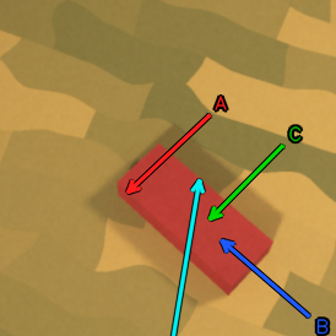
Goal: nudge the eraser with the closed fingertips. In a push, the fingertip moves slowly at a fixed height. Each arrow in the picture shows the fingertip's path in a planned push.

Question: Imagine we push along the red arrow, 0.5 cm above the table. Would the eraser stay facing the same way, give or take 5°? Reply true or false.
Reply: false
